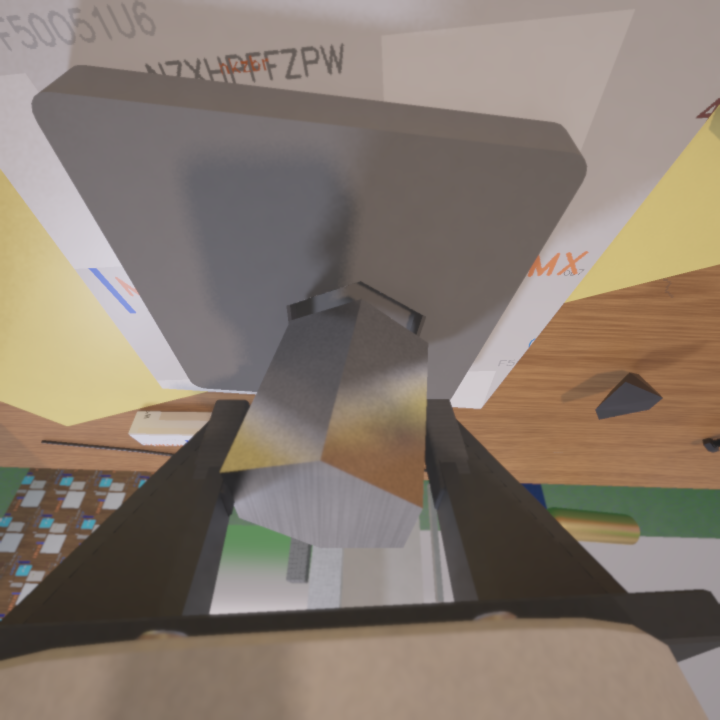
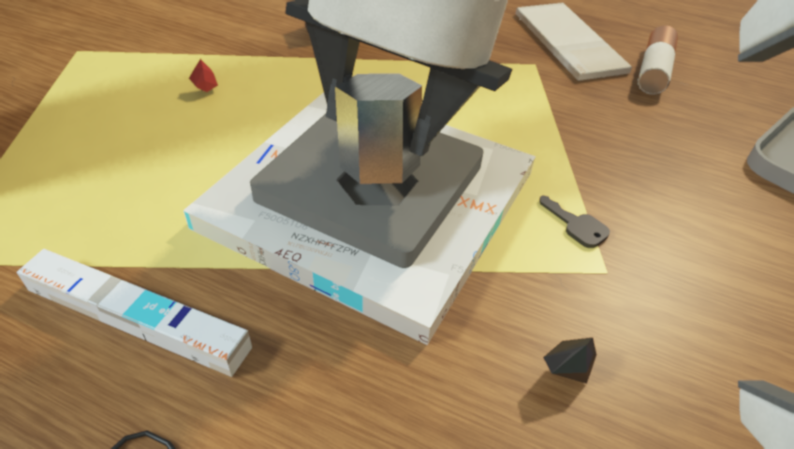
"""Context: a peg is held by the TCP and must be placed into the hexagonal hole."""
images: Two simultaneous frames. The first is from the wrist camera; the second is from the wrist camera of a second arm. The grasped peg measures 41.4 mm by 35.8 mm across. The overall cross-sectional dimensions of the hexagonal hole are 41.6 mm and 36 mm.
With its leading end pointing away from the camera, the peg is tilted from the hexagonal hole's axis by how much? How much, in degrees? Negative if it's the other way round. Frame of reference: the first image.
+10

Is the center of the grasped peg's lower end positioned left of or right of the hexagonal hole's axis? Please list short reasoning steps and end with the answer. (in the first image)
Leading end at (356, 360), hexagonal hole at (354, 336)
Gap along the axis ≈ 9.2 mm
Pushed straight in, it lands at (357, 334)
Its miss has a component of 2.6 px right
Scale that way ≈ 3.43 px/mm
Offset = 2.6 / 3.43 = 0.8 mm
Answer: Right

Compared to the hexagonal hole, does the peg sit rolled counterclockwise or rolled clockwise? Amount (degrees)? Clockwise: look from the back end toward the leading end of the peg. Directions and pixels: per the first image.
Counterclockwise, 1°
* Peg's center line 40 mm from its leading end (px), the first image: (323, 500)
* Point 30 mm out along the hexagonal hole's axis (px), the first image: (349, 432)
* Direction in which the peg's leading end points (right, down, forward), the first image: [0.14, -0.70, 0.70]
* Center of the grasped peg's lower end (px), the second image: (380, 166)
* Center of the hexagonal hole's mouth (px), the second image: (377, 180)
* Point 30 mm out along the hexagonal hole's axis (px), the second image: (378, 134)
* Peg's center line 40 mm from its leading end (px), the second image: (379, 91)
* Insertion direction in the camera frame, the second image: [-0.04, 0.70, 0.72]
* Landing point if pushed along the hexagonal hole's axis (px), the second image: (379, 179)

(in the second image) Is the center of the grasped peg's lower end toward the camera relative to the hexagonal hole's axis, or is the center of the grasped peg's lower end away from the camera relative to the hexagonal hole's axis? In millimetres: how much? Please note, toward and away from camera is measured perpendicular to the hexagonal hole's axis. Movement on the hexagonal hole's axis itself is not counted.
Away, 0.7 mm

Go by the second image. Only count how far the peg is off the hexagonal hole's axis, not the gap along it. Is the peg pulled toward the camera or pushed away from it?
pushed

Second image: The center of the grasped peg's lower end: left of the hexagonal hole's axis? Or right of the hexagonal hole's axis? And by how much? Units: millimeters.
Right, 1.2 mm

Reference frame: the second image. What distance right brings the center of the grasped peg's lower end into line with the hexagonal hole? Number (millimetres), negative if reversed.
-1.2
